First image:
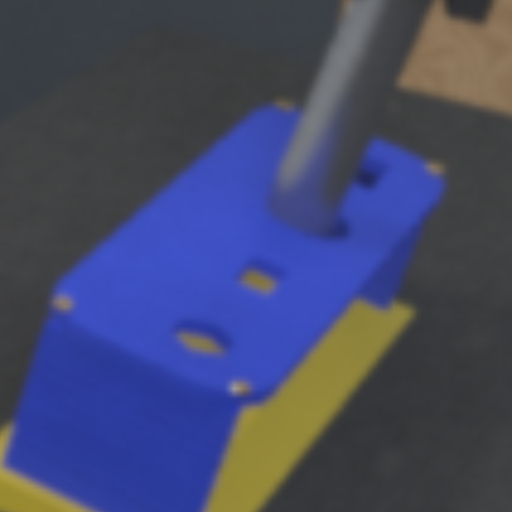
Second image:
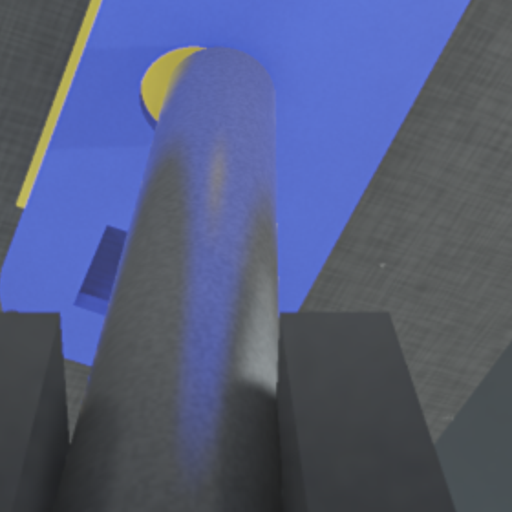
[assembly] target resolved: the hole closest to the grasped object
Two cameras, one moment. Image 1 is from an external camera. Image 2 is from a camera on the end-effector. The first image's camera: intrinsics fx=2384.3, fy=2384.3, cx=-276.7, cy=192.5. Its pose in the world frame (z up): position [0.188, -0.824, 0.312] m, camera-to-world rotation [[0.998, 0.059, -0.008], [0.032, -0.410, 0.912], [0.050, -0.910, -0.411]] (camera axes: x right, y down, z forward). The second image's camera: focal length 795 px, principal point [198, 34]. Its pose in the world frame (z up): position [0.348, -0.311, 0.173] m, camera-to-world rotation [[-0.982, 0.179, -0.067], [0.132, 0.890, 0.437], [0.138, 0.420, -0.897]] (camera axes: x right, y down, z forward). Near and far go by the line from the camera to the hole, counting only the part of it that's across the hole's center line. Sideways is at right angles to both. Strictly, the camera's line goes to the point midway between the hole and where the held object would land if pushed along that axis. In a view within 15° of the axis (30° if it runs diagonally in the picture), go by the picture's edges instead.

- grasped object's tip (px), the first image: [299, 214]
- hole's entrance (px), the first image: [314, 219]
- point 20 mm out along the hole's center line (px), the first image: [338, 155]
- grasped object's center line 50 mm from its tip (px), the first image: [370, 51]
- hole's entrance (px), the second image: [194, 98]
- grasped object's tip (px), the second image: [220, 97]
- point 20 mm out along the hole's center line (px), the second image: [191, 155]
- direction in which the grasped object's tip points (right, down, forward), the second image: [0.08, -0.38, 0.92]
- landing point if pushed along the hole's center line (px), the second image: [220, 95]
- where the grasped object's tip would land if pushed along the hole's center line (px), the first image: [298, 216]
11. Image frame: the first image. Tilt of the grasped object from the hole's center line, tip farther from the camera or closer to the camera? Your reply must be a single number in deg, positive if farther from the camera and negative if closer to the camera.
-1
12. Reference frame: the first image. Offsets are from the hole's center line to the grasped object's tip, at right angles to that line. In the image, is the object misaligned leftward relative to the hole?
Yes
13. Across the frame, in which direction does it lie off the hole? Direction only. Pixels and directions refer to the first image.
left
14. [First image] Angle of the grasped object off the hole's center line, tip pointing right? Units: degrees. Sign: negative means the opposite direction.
-3
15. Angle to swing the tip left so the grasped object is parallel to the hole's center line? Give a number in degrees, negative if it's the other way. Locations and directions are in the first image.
-3
